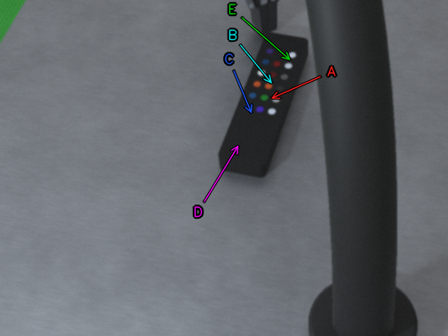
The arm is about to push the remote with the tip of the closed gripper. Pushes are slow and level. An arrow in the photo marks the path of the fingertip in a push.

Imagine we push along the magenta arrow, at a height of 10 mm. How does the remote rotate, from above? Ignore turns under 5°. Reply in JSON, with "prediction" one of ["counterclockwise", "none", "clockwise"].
{"prediction": "none"}
